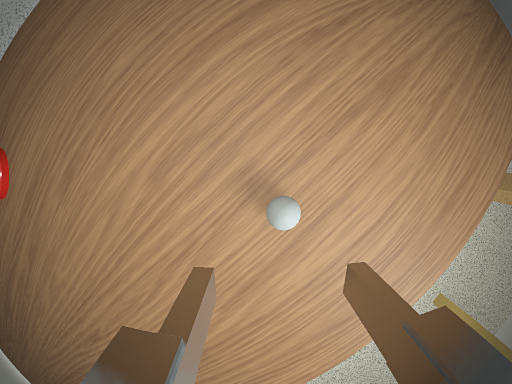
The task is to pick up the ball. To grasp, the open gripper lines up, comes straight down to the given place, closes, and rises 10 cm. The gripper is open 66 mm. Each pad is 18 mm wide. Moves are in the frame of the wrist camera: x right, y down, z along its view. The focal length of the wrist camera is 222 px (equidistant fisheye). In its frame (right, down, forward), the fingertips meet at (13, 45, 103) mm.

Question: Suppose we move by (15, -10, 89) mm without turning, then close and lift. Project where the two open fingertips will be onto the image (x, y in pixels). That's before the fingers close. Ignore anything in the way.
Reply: (250, 232) and (323, 230)

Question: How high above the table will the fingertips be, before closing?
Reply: 18 mm

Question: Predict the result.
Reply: It slips out of the fingers as they lift.
